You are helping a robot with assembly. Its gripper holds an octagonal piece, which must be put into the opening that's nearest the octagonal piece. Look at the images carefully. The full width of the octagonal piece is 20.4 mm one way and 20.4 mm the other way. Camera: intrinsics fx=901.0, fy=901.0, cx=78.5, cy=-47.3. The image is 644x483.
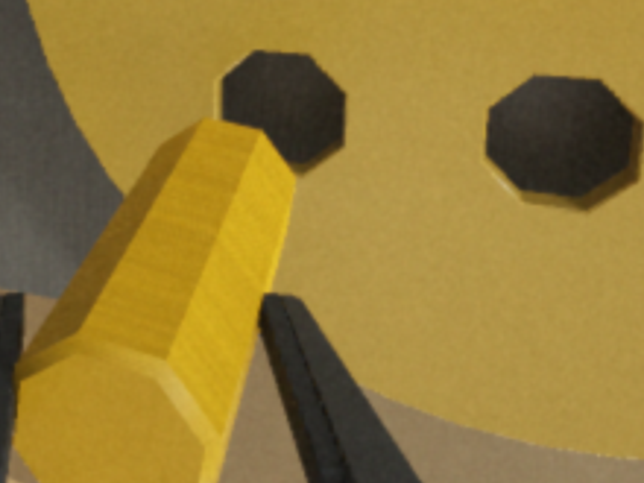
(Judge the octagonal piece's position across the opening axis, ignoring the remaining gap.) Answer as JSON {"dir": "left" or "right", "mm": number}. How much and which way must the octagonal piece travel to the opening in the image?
{"dir": "right", "mm": 4.0}

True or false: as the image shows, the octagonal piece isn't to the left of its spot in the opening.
False

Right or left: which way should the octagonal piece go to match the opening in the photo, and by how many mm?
Right, 4.0 mm

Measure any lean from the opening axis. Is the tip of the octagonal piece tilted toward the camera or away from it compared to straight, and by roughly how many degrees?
Toward the camera, 2°

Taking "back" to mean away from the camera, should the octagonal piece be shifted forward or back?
forward

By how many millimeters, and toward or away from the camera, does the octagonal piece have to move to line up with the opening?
5.5 mm toward the camera.

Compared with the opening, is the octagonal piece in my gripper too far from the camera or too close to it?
It's too far from the camera.
